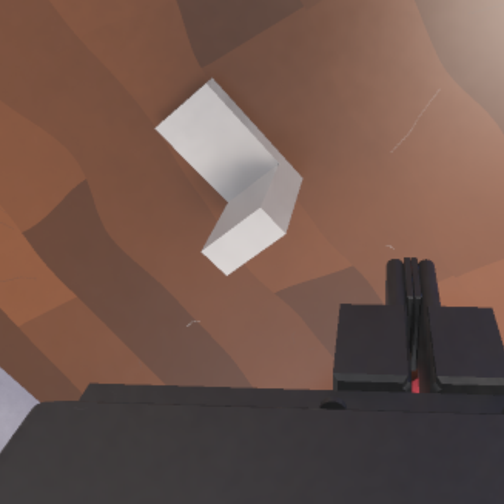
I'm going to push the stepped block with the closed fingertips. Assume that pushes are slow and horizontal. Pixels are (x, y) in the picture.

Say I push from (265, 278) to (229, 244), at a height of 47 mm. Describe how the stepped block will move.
It slides, and turns clockwise by about 25° (seen from above).
